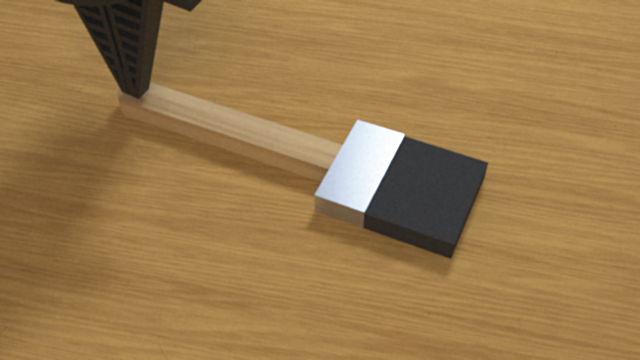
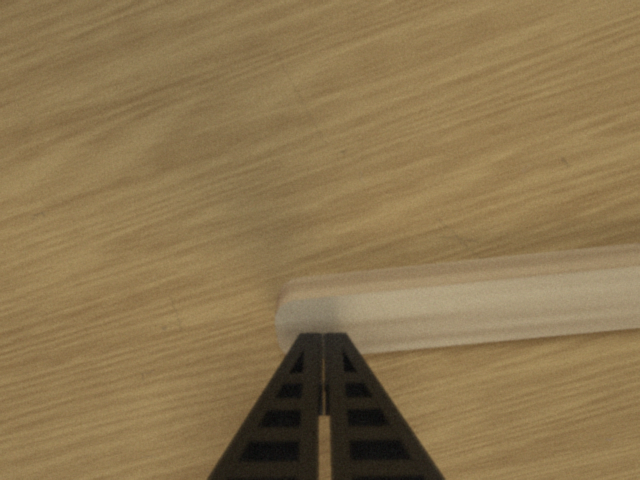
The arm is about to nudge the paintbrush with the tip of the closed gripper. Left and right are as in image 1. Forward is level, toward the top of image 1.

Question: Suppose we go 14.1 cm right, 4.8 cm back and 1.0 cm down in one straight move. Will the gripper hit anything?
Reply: Yes
